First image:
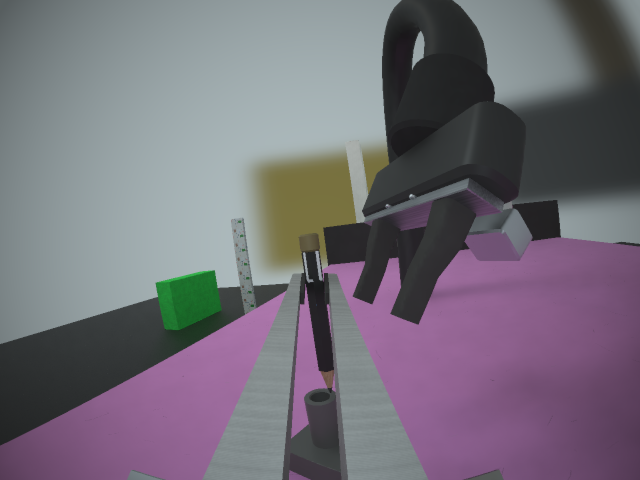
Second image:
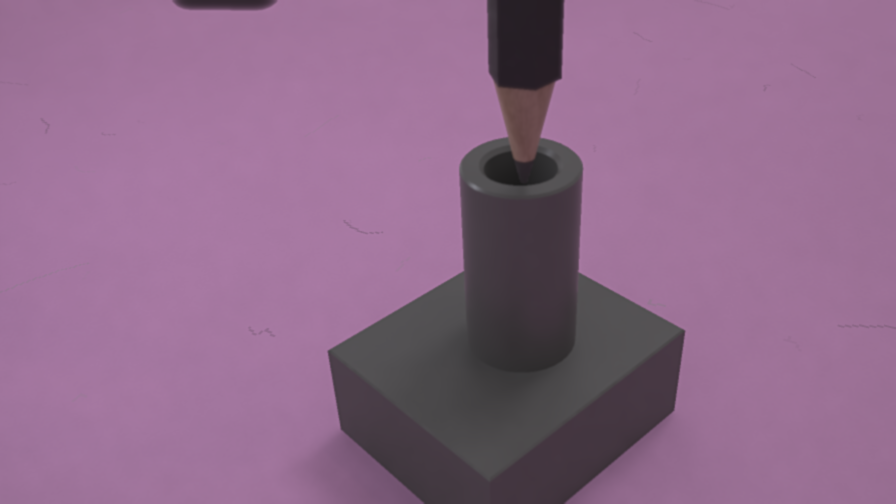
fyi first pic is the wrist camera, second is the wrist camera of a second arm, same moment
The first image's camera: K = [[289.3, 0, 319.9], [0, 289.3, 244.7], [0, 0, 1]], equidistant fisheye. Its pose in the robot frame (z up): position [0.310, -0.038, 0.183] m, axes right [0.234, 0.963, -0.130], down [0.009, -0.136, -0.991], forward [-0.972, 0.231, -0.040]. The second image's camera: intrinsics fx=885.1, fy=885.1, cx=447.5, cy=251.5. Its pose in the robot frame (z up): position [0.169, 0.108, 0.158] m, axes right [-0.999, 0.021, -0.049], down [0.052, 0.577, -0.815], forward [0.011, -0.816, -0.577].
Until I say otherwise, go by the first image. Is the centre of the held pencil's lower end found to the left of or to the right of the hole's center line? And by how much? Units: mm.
right, 6.6 mm
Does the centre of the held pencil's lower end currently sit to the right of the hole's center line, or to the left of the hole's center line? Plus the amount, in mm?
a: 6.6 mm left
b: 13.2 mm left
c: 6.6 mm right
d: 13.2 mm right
c
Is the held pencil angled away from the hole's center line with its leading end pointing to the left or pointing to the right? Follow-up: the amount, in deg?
right, 0.2°
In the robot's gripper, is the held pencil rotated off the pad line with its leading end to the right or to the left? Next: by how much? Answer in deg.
right, 7.9°
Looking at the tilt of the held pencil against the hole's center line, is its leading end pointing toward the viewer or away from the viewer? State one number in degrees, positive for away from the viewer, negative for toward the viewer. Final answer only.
-0.2
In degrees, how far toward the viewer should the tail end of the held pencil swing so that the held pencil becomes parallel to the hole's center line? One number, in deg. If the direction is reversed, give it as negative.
0.2
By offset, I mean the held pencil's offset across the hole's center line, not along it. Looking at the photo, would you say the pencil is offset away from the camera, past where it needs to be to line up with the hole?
Yes
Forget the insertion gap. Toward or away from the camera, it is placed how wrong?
Too far away from the camera
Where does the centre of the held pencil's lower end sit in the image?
(330, 392)
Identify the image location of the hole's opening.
(320, 396)
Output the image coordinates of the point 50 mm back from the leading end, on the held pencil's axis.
(319, 315)
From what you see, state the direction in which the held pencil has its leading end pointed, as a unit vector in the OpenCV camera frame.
[0.13, 0.99, 0.04]
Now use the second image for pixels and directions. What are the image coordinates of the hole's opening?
(520, 164)
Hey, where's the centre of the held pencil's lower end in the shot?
(524, 181)
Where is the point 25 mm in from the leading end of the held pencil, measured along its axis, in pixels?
(524, 22)
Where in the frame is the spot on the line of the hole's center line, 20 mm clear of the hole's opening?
(520, 44)
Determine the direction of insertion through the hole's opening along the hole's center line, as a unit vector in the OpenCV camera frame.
[0.05, 0.81, 0.58]
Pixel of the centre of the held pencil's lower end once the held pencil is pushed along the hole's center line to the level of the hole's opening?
(524, 185)
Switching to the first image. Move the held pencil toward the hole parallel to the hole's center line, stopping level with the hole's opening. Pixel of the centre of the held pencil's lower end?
(330, 393)
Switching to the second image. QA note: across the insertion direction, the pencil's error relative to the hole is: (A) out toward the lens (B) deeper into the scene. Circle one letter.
A
